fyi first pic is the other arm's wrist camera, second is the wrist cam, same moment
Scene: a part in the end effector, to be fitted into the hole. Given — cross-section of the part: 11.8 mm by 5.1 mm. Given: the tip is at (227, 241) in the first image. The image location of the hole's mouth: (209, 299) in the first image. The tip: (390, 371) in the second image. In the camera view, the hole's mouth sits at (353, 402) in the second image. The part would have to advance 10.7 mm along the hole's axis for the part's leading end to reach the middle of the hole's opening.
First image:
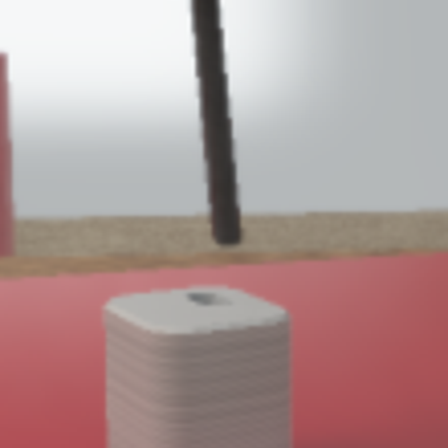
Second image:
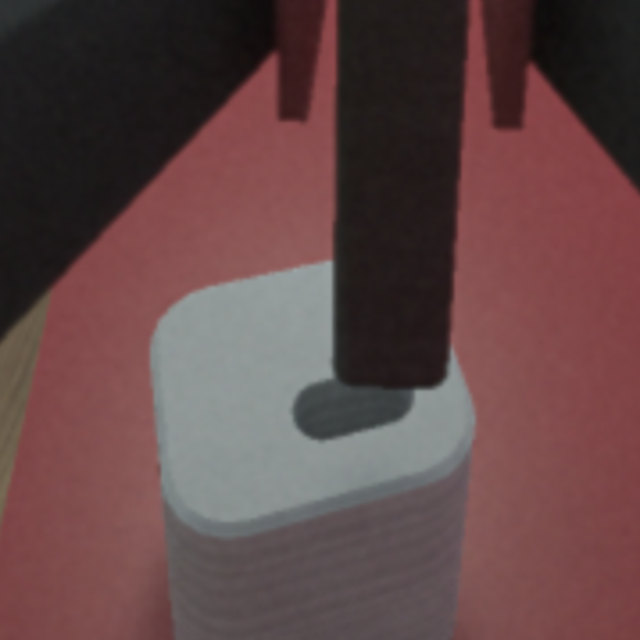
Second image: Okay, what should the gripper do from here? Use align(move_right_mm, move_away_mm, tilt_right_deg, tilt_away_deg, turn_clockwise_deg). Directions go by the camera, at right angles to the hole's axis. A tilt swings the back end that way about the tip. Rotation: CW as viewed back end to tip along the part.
align(-3.7, 4.2, 0, -5, -18)
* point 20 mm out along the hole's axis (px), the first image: (208, 198)
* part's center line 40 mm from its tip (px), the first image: (208, 39)
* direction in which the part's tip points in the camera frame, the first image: [0.09, 0.98, 0.19]
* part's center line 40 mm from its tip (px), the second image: (402, 27)
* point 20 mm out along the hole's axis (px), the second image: (357, 268)
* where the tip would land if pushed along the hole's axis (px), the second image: (386, 441)
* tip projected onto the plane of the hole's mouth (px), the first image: (227, 294)

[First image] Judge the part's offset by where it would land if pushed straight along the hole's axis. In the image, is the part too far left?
No

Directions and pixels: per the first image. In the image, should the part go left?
Yes
